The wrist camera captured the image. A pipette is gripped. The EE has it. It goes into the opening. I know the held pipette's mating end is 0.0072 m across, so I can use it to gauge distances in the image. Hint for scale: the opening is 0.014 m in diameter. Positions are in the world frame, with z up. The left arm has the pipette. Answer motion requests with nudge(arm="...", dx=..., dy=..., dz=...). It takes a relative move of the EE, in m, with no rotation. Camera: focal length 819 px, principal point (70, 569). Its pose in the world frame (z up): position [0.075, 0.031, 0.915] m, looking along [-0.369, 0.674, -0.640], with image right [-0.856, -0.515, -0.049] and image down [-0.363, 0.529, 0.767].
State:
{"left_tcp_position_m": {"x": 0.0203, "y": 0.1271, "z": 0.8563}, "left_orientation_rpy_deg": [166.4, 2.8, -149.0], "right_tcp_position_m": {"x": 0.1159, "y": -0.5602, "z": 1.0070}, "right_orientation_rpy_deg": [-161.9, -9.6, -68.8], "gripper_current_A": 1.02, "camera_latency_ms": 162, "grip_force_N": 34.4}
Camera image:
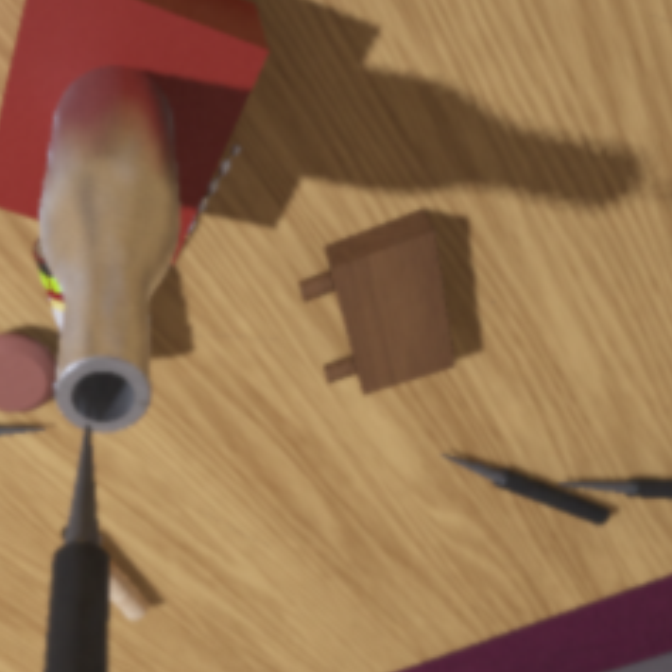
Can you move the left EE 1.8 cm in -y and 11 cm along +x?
nudge(arm="left", dx=0.1100, dy=-0.0180, dz=0.0000)
